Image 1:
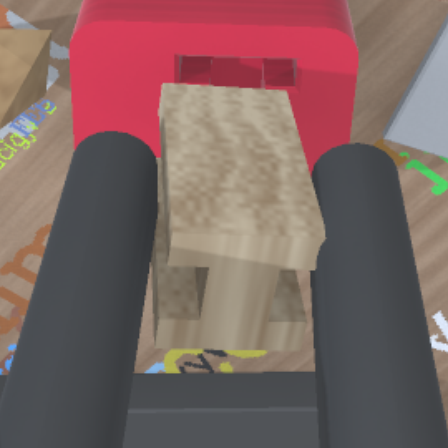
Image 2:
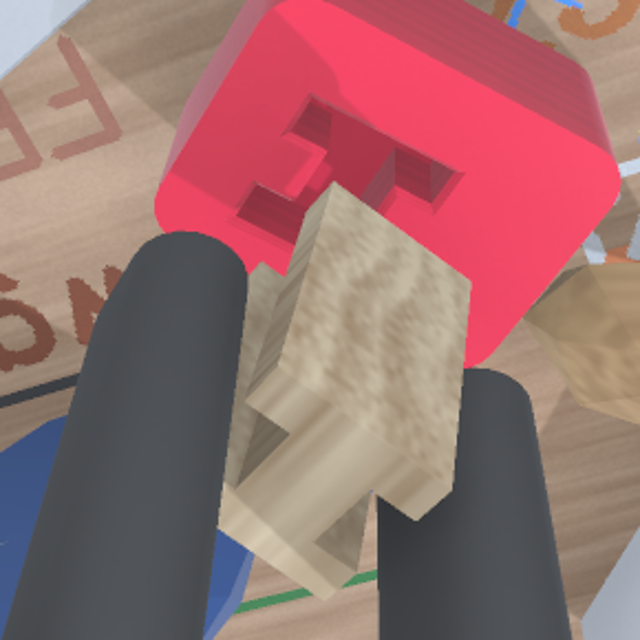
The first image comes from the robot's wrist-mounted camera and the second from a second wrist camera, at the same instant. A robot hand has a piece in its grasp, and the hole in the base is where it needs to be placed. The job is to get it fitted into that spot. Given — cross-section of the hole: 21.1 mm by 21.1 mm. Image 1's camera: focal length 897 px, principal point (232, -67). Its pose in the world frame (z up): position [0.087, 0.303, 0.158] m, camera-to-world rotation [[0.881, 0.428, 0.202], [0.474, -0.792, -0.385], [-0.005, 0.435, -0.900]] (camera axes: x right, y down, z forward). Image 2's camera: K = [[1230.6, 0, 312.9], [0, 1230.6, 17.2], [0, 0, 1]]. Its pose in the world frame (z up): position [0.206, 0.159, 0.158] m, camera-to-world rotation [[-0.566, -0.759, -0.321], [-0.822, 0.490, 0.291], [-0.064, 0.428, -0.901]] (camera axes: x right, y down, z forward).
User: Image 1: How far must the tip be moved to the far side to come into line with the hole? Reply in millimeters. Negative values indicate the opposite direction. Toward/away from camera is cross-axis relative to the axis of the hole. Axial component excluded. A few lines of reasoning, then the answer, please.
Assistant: Image 1: tip at (216, 137), hole at (236, 108)
Image 2: tip at (351, 285), hole at (343, 197)
Let g be the gap along the axis, d the offset away from image 1's camera, and s the offset to the right in image 1
s ≈ -3.4 mm
In image 1 it looks 4.9 mm out along the axis: 0.6 g + 0.8 d + 0.01 s = 4.9
In image 2 it looks 10.5 mm out along the axis: 0.56 g - 0.75 d - 0.35 s = 10.5
Solving: g = 12.4 mm, d = -3.1 mm
=> 3.1
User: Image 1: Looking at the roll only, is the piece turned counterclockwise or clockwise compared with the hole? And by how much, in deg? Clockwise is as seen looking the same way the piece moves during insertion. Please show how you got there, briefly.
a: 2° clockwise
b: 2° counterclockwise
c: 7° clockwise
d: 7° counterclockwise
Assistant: Across its tip, its midline runs from (155, 134) to (276, 141)
Matched to the hole, that would run from (154, 140) to (276, 135)
So it's rolled about 7° clockwise
=> c
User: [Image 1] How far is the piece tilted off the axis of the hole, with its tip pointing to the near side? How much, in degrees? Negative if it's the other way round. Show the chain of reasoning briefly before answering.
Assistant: If it were straight, the piece would be seen about 39° from end-on
It's seen about 38° from end-on
Its tail end leans 39 - 38 = 1° to the near side, so its tip points to the far side
=> -1
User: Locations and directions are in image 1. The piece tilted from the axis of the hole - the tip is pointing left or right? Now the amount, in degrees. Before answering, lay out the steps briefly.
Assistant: Tip at (216, 137)
30 mm back along its center line: (236, 271)
If it were straight, that would be at (211, 275)
The difference has a component of 24.2 px right
At about 7.16 px/mm, that's 24.2 / 7.16 = 3.4 mm
Its tail end leans asin(3.4 / 30) = 7° that way, so its tip points left
=> left, 7°
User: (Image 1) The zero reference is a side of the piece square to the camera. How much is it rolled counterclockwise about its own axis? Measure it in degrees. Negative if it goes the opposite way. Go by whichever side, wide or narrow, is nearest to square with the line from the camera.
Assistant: -15
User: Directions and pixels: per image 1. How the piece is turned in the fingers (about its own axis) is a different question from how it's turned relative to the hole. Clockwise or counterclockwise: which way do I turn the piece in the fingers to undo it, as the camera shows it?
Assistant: counterclockwise
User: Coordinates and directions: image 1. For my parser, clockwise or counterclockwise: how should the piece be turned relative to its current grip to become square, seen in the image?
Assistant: counterclockwise
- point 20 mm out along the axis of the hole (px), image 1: (236, 183)
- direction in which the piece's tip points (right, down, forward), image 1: [-0.11, -0.42, 0.90]
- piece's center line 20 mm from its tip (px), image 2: (325, 393)
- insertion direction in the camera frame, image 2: [0.06, -0.43, 0.90]
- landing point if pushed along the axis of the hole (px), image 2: (354, 226)
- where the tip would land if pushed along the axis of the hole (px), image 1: (217, 94)
